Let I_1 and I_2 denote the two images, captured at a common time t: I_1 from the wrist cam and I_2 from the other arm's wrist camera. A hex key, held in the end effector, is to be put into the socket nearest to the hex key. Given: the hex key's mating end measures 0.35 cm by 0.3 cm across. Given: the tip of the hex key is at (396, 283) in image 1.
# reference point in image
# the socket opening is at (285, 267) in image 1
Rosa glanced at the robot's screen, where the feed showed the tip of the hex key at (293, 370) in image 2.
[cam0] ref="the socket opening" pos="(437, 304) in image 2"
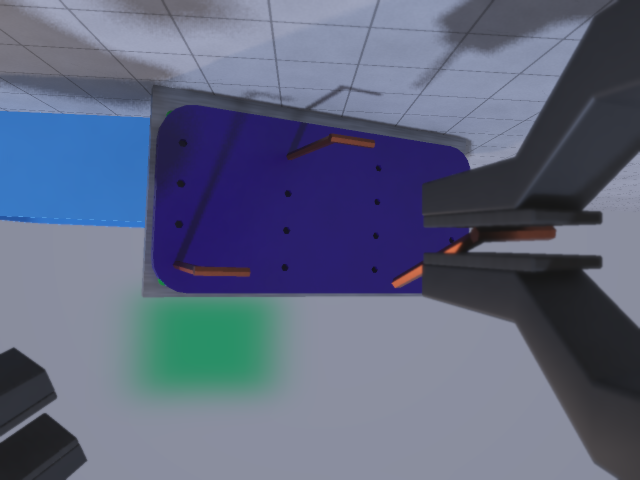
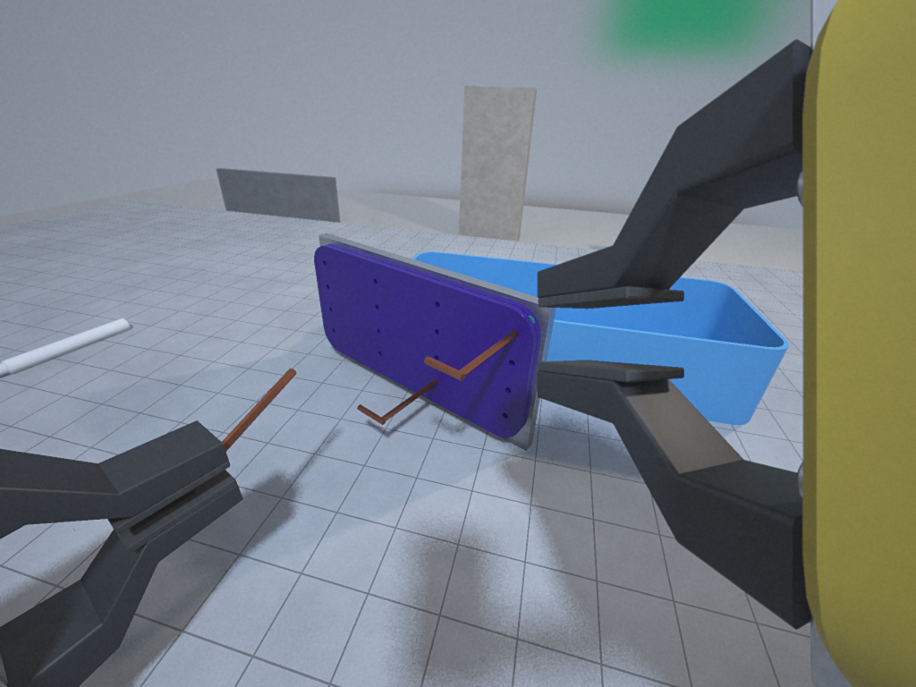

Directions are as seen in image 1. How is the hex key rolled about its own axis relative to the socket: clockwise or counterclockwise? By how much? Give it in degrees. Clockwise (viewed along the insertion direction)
Can't tell exactly from this view: somewhere between 23 degrees clockwise and 11 degrees counterclockwise. I'd look again from closer, or from another side.
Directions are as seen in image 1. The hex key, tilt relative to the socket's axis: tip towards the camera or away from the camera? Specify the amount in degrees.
14 degrees away
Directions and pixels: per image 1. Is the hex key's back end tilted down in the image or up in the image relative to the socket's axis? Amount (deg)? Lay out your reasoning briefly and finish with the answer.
Tip at (396, 283)
50 mm back along its center line: (482, 234)
If it were straight, that would be at (528, 301)
The difference has a component of 59.8 px up in the image
At about 4.65 px/mm, that's 59.8 / 4.65 = 12.9 mm
Its back end leans asin(12.9 / 50) = 15° that way, so its tip points down in the image
Answer: 15 degrees up
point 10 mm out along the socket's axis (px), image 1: (293, 268)
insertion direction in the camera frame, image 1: [-0.43, 0.00, 0.90]
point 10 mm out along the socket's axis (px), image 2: (425, 310)
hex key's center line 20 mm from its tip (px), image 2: (257, 410)
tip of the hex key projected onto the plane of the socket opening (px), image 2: (432, 302)
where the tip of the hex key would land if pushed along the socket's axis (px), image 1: (292, 268)
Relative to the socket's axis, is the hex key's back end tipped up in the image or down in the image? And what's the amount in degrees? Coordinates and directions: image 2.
21 degrees down
